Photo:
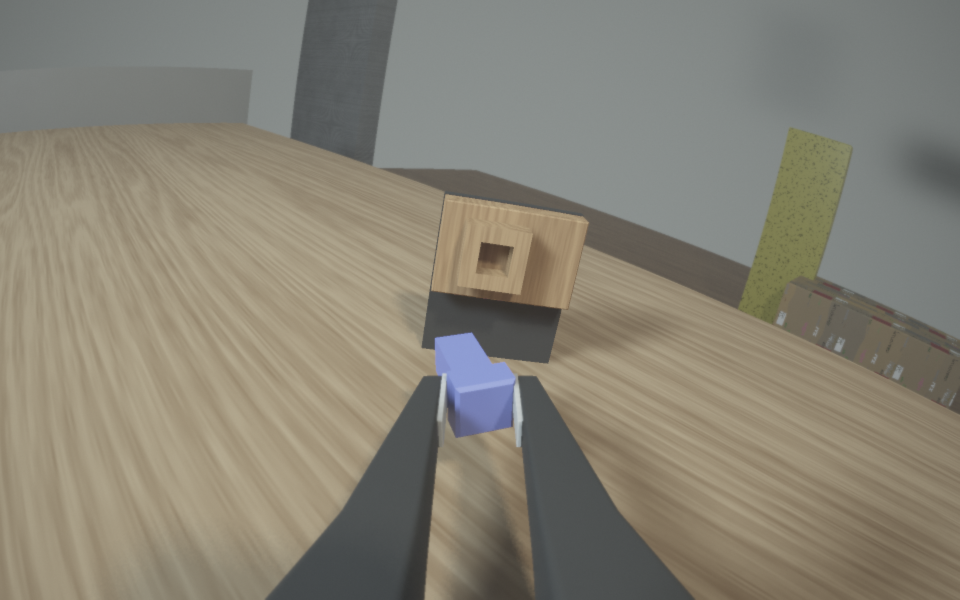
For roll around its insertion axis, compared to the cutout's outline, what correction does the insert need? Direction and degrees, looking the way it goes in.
Clockwise 10°

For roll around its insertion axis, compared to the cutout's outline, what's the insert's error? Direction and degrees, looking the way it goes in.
Counterclockwise 10°

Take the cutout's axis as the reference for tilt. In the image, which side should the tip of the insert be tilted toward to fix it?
Right

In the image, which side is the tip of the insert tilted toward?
Left

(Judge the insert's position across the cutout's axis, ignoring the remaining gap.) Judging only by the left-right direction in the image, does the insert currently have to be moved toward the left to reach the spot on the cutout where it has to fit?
No

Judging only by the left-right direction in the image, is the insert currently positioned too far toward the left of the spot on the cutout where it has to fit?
Yes

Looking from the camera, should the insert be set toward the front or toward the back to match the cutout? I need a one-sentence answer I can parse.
It should be set toward the front.

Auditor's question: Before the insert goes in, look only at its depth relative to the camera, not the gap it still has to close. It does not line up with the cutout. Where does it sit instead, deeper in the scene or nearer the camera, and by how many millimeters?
Deeper in the scene, 13.2 mm

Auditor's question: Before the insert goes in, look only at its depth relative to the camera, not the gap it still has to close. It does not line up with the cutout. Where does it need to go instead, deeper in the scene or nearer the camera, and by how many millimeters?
Nearer the camera, 13.2 mm

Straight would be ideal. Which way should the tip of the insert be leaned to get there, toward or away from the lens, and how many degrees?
Away from the lens, 5°

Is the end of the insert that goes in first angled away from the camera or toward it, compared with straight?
toward

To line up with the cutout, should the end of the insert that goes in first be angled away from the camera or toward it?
away
